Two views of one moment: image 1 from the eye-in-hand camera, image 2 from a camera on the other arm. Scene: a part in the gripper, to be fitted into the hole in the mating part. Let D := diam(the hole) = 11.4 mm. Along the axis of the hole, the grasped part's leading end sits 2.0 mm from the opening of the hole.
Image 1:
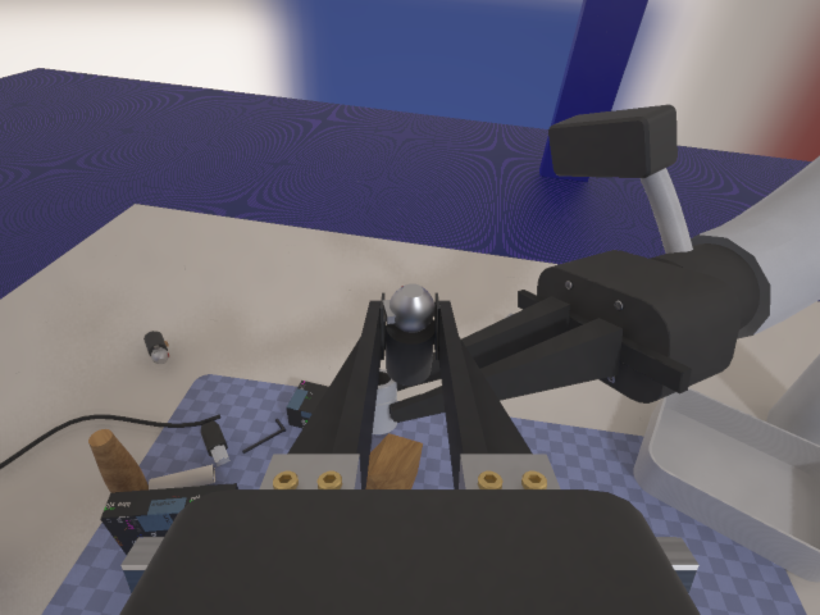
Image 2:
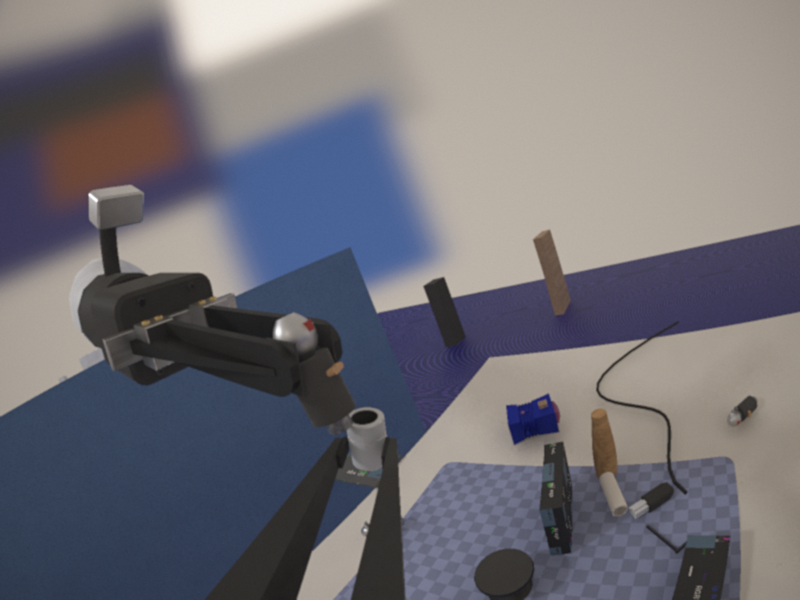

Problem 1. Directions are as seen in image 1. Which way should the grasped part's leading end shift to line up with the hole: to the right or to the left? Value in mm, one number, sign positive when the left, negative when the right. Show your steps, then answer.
Tip at [408, 376], hole at [377, 378]
Gap along the axis ≈ 2.0 mm
Pushed straight in, it lands at [408, 380]
Its miss has a component of 30.4 px to the right
Scale that way ≈ 2.33 px/mm
Offset = 30.4 / 2.33 = 13.0 mm
=> +13.0
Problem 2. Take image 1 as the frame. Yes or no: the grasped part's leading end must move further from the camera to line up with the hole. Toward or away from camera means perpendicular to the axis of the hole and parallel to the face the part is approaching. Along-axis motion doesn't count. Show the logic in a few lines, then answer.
Image 1: tip at [408, 376], hole at [377, 378]
Image 2: tip at [341, 428], hole at [364, 417]
Let g be the gap along the axis, d the offset away from image 1's camera, and s the offset to the right in image 1
s ≈ 13.1 mm
In image 1 it looks 0.1 mm out along the axis: 0.86 g + 0.52 d - 0.02 s = 0.1
In image 2 it looks -9.6 mm across the axis (right is positive): 0.82 d - 0.57 s = -9.6
Solving: g = 2.0 mm, d = -2.6 mm
=> yes
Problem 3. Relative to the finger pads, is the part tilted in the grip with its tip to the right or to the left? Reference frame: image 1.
left
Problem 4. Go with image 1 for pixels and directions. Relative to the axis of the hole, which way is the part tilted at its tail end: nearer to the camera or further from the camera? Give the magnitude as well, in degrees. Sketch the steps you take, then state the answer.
If it were straight, the part would be seen about 59° from end-on
It's seen about 38° from end-on
Its tail end leans 59 - 38 = 21° nearer to the camera, so its tip points further from the camera
=> 21° nearer
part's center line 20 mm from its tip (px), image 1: [409, 345]
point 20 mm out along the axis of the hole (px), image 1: [376, 336]
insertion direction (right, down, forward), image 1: [0.00, 0.92, 0.38]
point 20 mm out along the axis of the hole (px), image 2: [358, 375]
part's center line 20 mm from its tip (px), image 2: [318, 385]
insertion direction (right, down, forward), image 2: [0.08, 0.96, 0.27]
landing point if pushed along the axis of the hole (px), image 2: [342, 432]
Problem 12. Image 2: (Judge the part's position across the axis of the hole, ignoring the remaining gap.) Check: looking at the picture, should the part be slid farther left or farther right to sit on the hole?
Farther right
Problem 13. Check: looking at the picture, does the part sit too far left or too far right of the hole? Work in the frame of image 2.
Too far left
